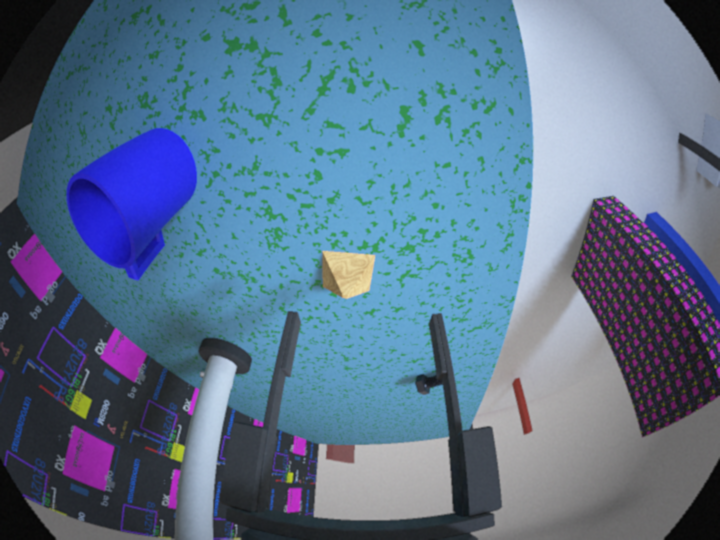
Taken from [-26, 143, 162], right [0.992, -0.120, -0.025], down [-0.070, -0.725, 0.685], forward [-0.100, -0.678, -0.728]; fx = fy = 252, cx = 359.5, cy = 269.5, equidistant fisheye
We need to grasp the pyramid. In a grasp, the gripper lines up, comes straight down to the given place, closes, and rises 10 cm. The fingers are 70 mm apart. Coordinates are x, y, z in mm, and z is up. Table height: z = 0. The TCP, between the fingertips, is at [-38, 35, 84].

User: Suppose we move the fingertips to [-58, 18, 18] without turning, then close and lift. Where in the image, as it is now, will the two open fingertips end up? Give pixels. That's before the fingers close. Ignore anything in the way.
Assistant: [298, 262] and [388, 263]

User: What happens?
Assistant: The fingers miss it, and close on air.
